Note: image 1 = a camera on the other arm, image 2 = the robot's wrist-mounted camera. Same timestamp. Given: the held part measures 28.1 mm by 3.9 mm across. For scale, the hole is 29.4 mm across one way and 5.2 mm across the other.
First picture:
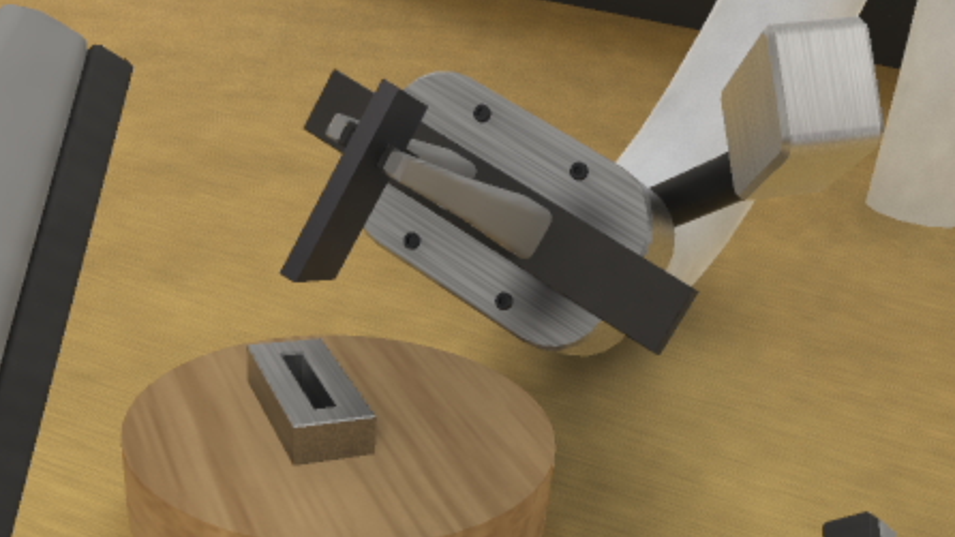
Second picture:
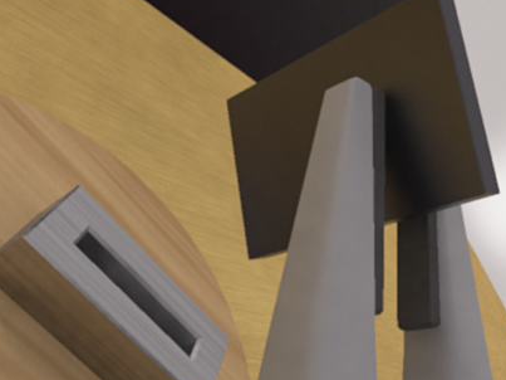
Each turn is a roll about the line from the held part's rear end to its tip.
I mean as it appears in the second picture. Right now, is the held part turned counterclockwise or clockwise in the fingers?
Counterclockwise

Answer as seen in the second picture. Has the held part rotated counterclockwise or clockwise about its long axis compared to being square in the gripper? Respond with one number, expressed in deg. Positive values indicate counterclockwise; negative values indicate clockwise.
+17.4

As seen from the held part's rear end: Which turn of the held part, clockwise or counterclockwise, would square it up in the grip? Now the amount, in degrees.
Clockwise, 17.4 degrees
